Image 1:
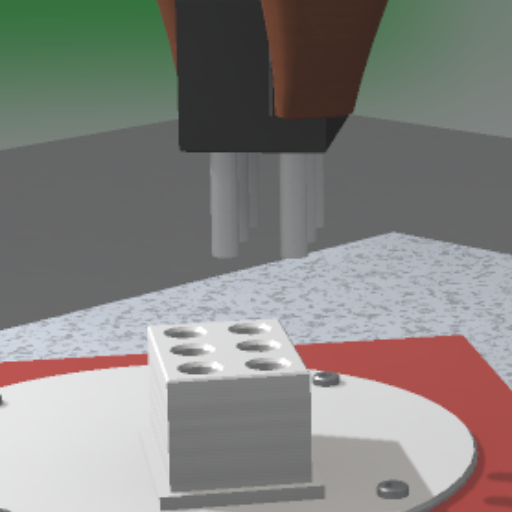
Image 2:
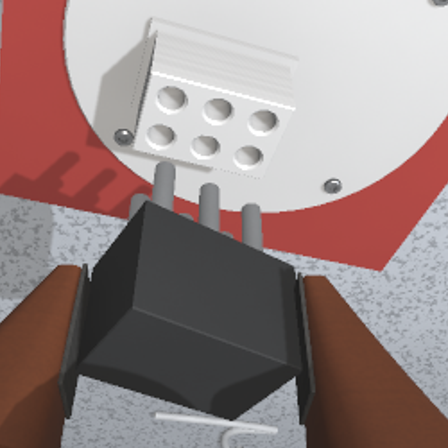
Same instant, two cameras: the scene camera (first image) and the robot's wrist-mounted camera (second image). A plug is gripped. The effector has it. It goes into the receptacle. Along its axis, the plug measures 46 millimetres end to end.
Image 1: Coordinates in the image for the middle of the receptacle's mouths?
(225, 347)

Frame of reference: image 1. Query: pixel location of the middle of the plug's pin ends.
(269, 239)

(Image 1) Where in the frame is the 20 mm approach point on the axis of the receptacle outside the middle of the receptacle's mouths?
(223, 240)

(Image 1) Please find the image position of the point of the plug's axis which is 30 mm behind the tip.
(267, 74)

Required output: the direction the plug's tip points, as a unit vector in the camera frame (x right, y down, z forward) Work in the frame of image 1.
[0.00, 0.98, 0.22]

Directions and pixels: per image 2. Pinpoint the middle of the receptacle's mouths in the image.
(211, 130)

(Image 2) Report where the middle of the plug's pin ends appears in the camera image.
(196, 205)

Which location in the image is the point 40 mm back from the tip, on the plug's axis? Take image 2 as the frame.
(190, 346)

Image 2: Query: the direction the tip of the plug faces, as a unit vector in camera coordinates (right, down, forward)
[-0.01, -0.71, 0.71]

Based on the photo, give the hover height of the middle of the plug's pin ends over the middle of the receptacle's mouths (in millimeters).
20.0 mm

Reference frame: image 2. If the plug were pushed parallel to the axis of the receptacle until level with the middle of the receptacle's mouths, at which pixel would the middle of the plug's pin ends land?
(198, 153)

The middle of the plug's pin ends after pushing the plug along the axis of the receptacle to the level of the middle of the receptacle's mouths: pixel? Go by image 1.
(271, 346)

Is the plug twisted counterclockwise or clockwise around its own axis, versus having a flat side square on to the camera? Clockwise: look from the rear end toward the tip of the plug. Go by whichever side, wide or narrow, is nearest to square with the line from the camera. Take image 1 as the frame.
clockwise

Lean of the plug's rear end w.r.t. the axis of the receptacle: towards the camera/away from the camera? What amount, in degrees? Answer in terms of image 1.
0.0°

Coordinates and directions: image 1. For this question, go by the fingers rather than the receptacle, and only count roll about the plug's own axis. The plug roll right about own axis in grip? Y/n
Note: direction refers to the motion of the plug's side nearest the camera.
no

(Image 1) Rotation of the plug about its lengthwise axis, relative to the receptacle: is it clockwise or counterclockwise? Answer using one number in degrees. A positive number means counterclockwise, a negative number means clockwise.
-16.5

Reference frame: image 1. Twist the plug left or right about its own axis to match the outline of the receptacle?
right

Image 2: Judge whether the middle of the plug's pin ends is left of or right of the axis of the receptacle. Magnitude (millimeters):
left, 3.1 mm

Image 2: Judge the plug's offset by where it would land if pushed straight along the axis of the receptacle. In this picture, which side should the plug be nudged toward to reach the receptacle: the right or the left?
It should be nudged toward the right.
